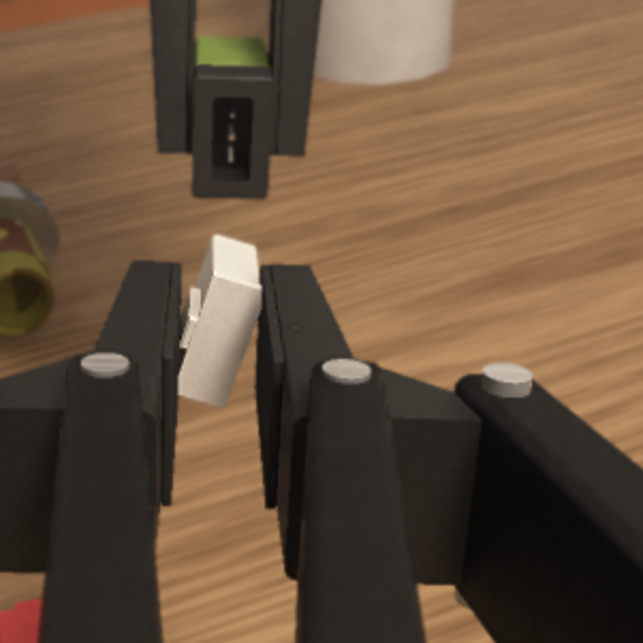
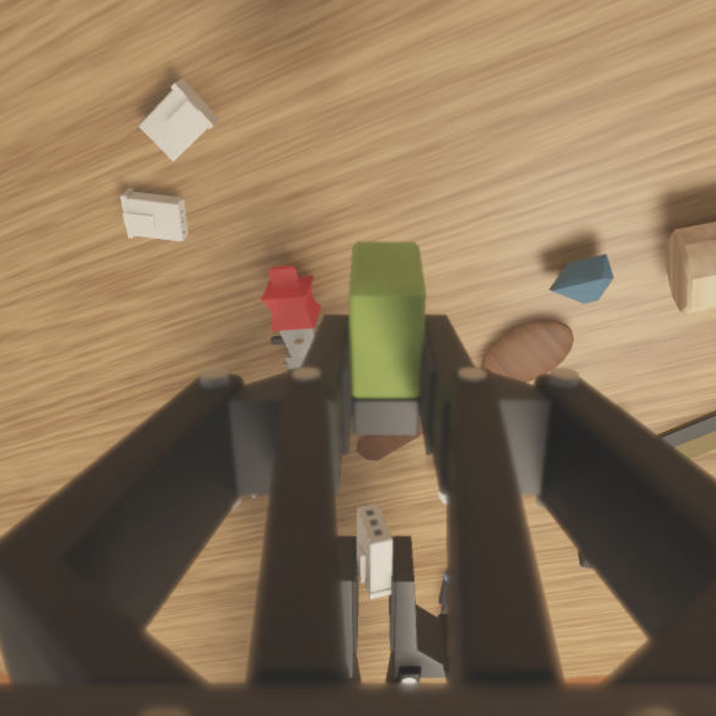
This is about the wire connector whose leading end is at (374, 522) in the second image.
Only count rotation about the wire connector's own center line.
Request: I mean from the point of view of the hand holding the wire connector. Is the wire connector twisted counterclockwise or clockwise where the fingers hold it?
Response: clockwise
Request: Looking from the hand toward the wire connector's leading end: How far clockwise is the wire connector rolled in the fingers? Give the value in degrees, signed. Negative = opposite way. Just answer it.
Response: 17
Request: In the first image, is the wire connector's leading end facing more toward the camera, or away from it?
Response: away
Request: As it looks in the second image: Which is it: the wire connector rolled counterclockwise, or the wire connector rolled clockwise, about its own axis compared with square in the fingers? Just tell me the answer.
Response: counterclockwise
